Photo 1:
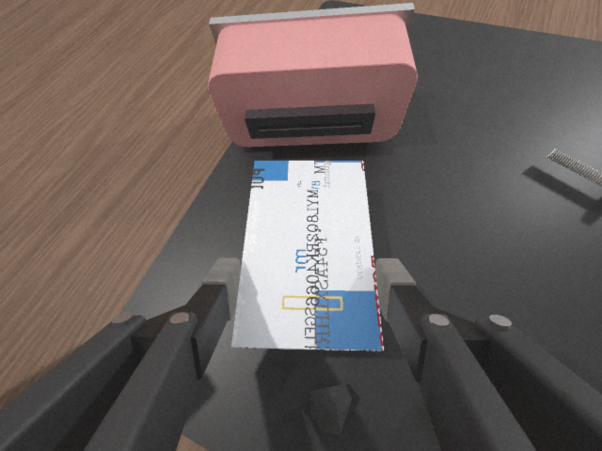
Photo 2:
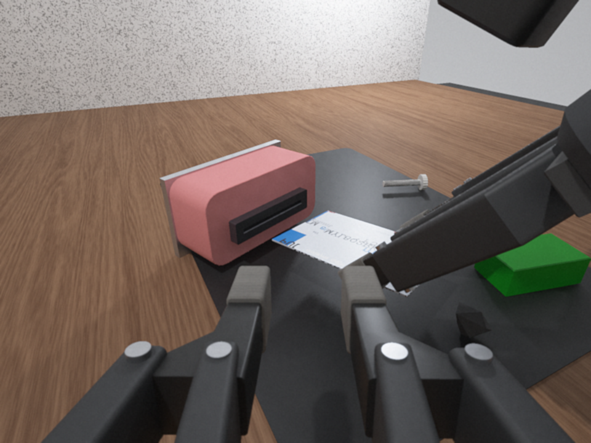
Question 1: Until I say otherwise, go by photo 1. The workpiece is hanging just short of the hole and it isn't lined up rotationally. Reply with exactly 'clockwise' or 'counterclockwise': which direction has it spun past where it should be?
clockwise
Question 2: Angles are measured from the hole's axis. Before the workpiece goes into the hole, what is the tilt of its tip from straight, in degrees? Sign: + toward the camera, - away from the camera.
-3°
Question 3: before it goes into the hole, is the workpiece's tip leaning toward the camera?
no
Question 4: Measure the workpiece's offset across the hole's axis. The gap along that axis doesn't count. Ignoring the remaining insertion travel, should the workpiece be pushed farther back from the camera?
Yes.
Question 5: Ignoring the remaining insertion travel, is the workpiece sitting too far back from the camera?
No.
